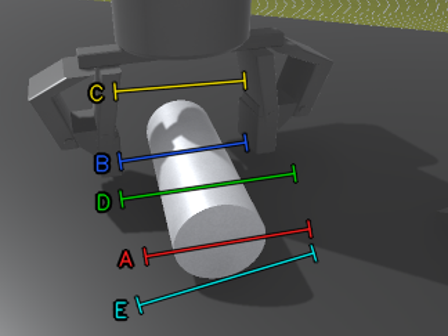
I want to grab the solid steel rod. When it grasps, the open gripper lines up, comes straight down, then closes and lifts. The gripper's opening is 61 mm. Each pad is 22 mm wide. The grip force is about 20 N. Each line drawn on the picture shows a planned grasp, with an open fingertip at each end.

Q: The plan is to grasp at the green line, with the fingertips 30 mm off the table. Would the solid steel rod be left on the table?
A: Yes
